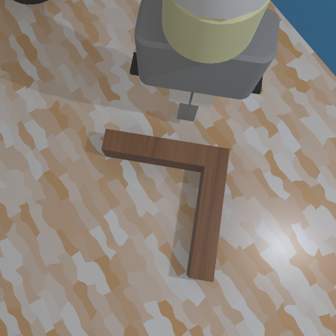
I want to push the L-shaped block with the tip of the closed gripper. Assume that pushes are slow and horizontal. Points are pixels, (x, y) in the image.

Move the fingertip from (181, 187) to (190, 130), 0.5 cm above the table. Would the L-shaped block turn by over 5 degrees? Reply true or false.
false
